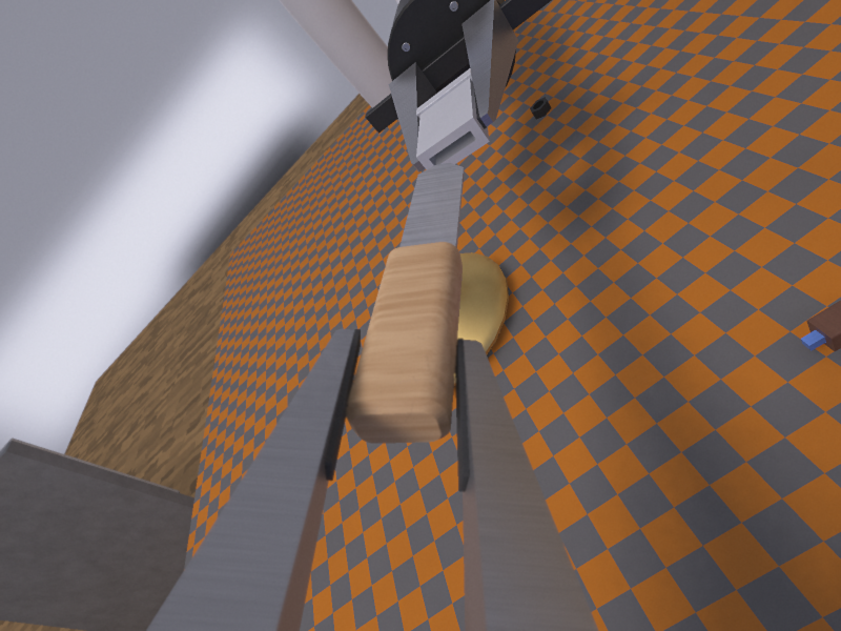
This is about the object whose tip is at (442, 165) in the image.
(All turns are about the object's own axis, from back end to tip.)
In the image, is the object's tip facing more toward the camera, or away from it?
away
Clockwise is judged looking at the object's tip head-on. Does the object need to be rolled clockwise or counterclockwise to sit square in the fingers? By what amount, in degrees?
counterclockwise, 17 degrees
